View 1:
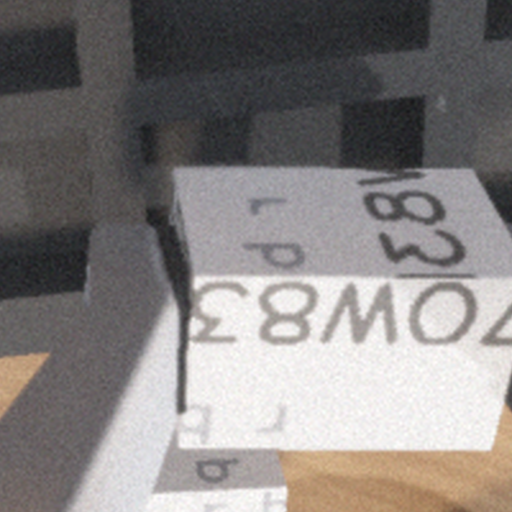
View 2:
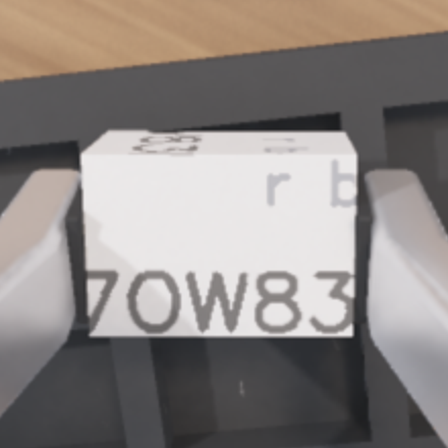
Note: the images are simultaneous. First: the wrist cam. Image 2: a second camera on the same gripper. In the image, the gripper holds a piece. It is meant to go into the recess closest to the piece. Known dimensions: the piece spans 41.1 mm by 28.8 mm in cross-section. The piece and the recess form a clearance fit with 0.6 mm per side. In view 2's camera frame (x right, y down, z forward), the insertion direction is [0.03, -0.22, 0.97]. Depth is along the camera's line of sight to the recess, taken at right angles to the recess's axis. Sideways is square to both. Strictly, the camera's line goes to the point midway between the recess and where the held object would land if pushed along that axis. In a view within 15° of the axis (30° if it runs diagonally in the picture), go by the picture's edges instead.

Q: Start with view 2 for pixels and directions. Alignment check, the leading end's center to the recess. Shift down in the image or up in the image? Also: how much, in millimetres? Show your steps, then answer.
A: Leading end at [227, 212], recess at [238, 200]
Gap along the axis ≈ 12.9 mm
Pushed straight in, it lands at [232, 196]
Its miss has a component of 4.3 px up in the image
Scale that way ≈ 5.09 px/mm
Offset = 4.3 / 5.09 = 0.8 mm
Answer: down, 0.8 mm
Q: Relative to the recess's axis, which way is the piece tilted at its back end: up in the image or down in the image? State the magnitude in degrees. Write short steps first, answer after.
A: Leading end at [227, 212]
20 mm back along its center line: [221, 242]
If it were straight, that would be at [217, 242]
The difference has a component of 0.2 px up in the image
At about 6.17 px/mm, that's 0.2 / 6.17 = 0.0 mm
Its back end leans asin(0.0 / 20) = 0° that way
Answer: 0°
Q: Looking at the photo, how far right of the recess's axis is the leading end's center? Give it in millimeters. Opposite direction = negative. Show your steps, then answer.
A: Leading end at [227, 212], recess at [238, 200]
Gap along the axis ≈ 12.9 mm
Pushed straight in, it lands at [232, 196]
Its miss has a component of 5.8 px left
Scale that way ≈ 5.21 px/mm
Offset = 5.8 / 5.21 = 1.1 mm
Answer: -1.1
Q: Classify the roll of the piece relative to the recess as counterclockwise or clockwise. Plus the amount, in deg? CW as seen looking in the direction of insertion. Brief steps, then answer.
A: Across its leading end, its midline runs from [111, 212] to [342, 212]
Matched to the recess, that would run from [112, 224] to [342, 199]
So it's rolled about 7° clockwise
Answer: clockwise, 7°
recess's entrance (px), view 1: [283, 193]
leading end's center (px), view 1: [310, 251]
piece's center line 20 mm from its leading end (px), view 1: [343, 349]
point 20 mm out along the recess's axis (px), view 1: [315, 279]
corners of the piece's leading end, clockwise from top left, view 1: [173, 167], [471, 168], [437, 328], [161, 327]
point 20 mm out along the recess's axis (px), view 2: [230, 226]
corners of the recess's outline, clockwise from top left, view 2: [118, 135], [340, 111], [355, 264], [140, 285]
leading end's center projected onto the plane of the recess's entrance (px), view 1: [289, 197]
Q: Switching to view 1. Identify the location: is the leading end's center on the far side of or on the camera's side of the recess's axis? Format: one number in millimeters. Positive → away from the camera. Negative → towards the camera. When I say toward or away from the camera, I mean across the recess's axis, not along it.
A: +1.2
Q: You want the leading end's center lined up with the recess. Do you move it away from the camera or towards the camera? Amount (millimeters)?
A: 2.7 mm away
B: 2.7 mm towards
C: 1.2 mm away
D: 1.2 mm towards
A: D
